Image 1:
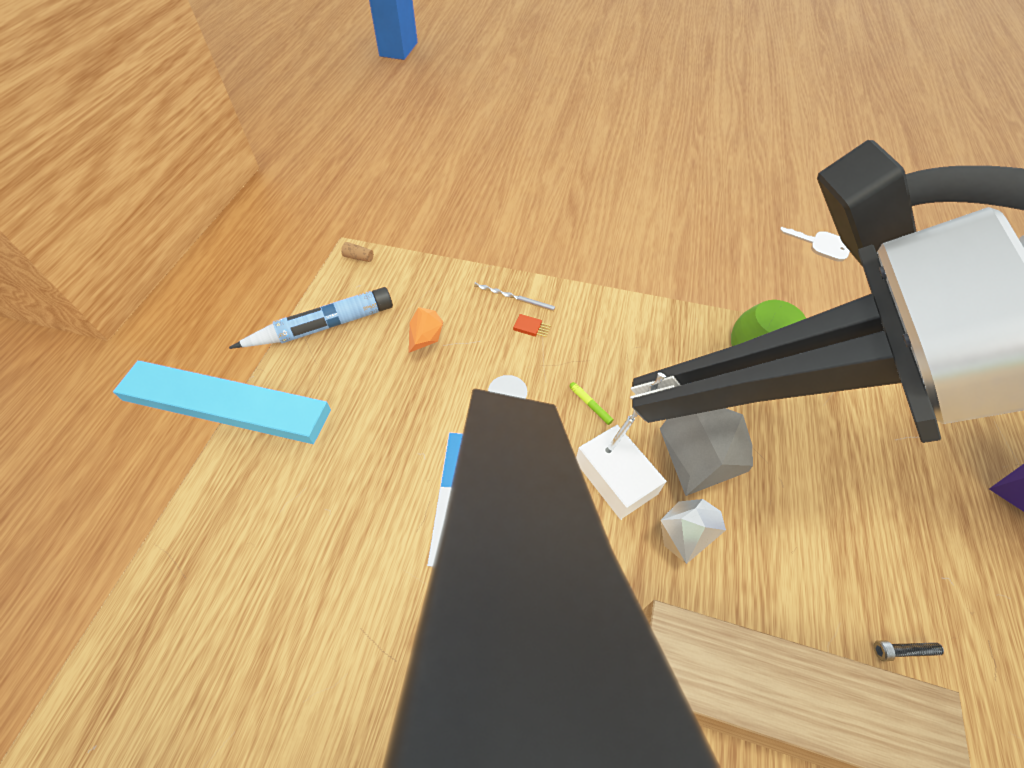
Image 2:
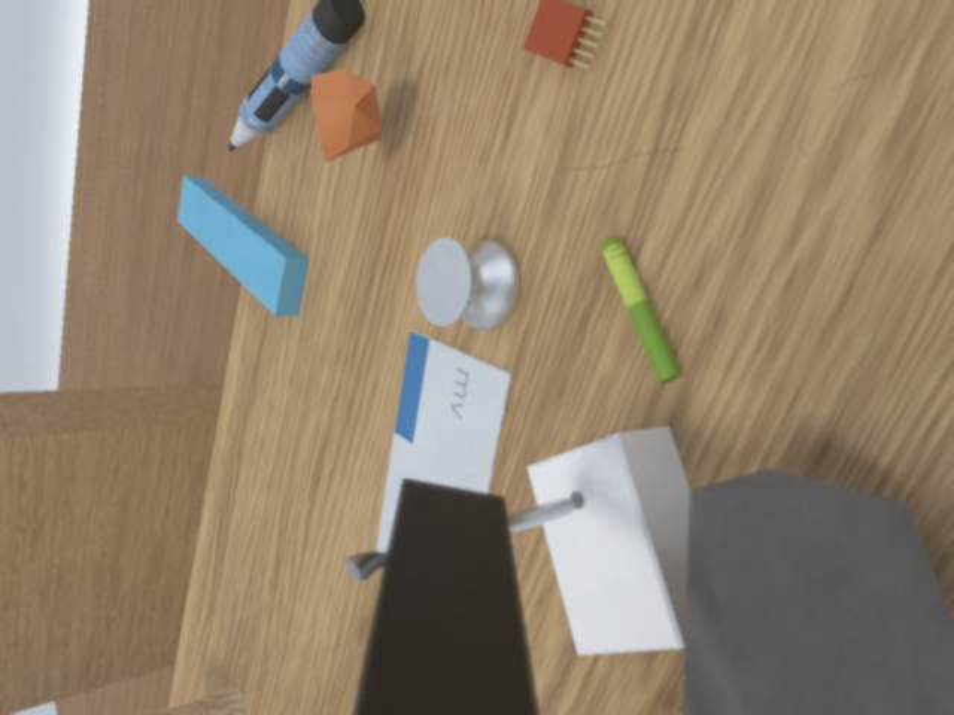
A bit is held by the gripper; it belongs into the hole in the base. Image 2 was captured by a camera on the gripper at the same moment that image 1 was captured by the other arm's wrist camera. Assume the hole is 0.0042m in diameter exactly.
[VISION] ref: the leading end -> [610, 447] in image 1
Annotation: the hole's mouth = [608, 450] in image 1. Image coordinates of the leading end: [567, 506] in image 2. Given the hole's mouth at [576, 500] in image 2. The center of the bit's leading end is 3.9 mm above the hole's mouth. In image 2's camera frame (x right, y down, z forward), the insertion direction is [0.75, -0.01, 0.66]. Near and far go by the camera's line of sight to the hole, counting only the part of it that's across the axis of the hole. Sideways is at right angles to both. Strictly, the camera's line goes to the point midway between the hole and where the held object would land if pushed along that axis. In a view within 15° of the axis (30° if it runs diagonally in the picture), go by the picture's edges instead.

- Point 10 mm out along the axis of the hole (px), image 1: [611, 442]
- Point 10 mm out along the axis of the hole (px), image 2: [545, 507]
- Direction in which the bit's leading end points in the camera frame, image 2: [0.57, 0.04, 0.82]
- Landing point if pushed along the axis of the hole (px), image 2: [579, 503]
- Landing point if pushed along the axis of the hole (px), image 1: [609, 450]

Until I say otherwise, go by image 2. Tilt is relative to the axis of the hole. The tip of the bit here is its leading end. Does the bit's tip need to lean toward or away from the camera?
It needs to lean toward the camera.

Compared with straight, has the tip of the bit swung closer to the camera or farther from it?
farther

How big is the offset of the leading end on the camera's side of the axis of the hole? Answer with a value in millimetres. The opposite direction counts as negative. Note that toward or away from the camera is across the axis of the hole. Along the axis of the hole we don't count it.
0.4
